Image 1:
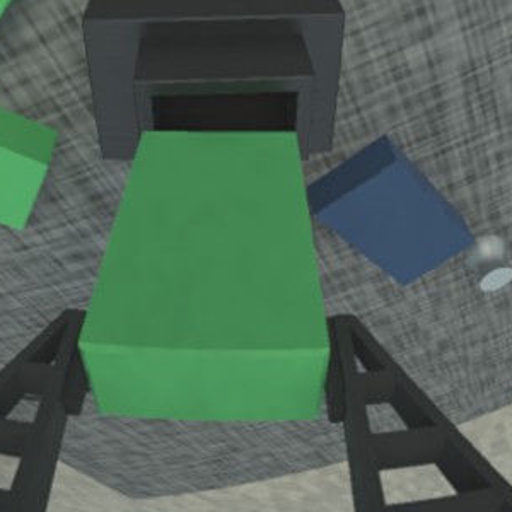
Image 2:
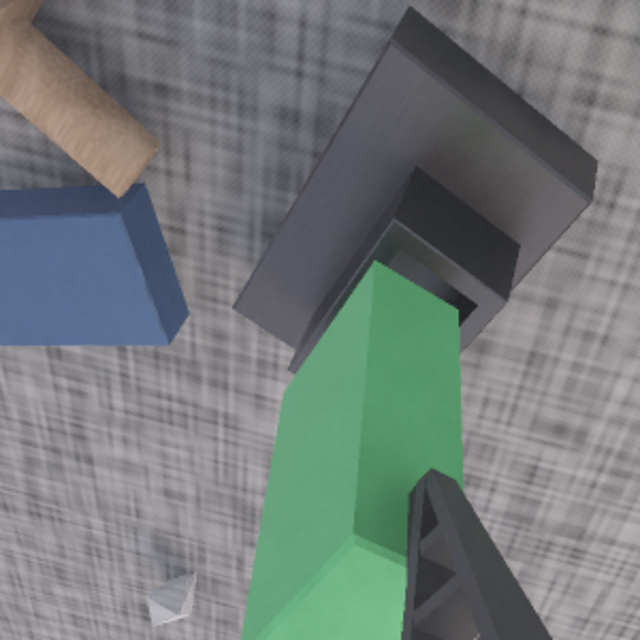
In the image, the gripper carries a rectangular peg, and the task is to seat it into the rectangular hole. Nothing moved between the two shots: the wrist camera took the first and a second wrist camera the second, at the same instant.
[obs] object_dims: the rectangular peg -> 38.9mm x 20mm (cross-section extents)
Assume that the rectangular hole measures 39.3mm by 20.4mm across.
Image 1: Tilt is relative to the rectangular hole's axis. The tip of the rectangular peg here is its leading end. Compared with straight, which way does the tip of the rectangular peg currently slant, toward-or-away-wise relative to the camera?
Away from the camera

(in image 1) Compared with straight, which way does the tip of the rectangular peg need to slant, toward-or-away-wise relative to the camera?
Toward the camera

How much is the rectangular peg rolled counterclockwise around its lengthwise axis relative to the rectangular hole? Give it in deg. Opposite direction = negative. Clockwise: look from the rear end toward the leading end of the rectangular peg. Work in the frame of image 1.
0.0

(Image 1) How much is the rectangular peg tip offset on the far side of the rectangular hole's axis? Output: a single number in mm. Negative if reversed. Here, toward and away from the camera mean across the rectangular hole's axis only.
4.4

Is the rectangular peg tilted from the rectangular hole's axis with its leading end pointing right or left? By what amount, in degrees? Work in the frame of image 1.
Right, 3.7°

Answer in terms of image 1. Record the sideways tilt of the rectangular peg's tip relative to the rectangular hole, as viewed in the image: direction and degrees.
Right, 3.7°
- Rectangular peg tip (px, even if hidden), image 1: [219, 163]
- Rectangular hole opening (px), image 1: [225, 124]
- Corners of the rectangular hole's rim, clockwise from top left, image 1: [150, 95], [298, 91], [294, 150], [156, 154]
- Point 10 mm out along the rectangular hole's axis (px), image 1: [227, 147]
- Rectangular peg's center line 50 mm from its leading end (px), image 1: [210, 296]
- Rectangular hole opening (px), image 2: [390, 339]
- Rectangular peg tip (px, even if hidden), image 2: [367, 350]
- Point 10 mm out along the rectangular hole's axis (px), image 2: [380, 365]
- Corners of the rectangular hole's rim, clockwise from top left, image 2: [399, 248], [478, 305], [381, 415], [310, 369]
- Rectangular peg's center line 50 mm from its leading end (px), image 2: [352, 522]
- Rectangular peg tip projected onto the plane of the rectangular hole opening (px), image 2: [378, 321]
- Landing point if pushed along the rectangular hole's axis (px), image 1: [218, 137]
